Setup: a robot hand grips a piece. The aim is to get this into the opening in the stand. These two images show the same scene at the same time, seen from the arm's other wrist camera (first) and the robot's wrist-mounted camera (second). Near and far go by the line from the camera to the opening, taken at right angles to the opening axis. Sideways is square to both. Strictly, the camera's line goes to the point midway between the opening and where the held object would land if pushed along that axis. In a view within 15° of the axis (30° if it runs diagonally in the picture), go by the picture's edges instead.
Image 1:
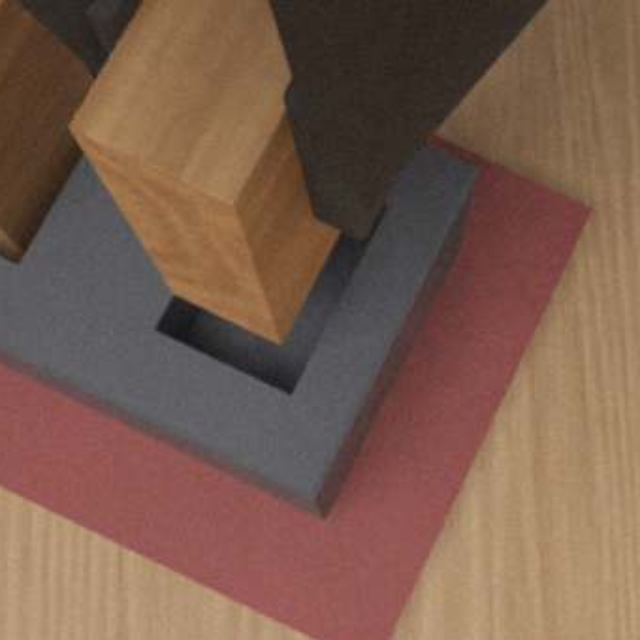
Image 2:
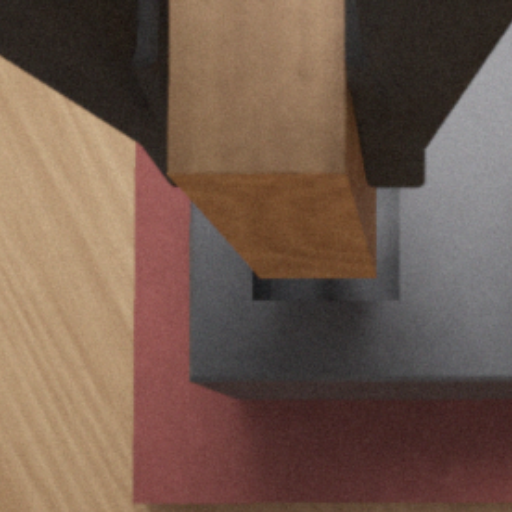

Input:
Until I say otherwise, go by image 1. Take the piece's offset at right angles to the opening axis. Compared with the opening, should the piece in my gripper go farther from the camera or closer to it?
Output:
It should go closer to the camera.

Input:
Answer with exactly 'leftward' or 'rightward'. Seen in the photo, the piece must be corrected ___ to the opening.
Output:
leftward

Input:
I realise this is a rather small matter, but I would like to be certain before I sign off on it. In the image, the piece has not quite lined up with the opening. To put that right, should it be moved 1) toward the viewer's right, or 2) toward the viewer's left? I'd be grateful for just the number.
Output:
2

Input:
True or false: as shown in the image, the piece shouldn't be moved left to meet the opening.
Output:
False
